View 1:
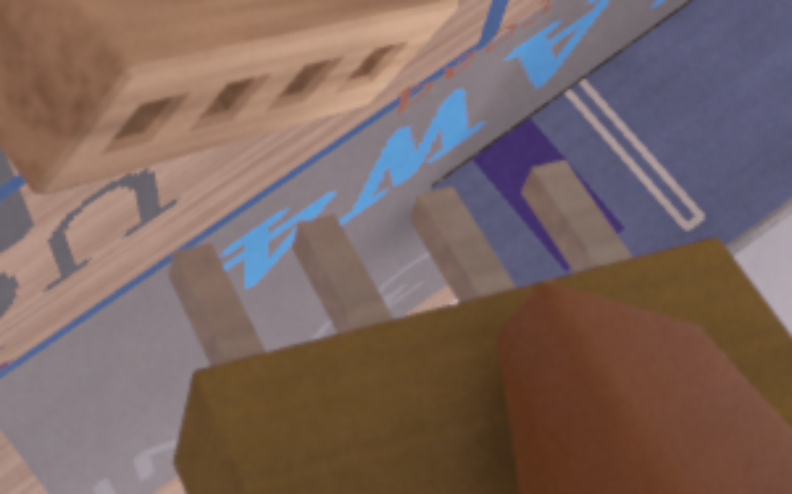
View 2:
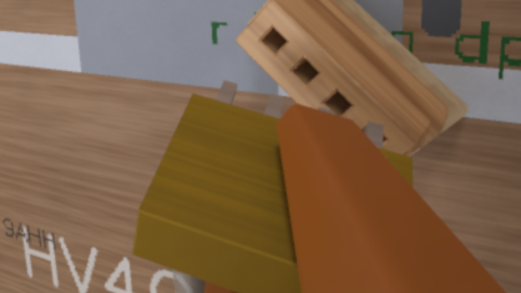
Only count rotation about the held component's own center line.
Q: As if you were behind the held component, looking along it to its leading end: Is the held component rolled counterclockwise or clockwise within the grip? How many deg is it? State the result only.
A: Counterclockwise, 18°

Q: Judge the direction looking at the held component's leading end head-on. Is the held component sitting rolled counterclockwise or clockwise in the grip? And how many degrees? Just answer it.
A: Clockwise, 18°

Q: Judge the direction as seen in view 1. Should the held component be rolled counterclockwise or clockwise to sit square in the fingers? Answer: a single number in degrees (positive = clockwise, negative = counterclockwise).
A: 18
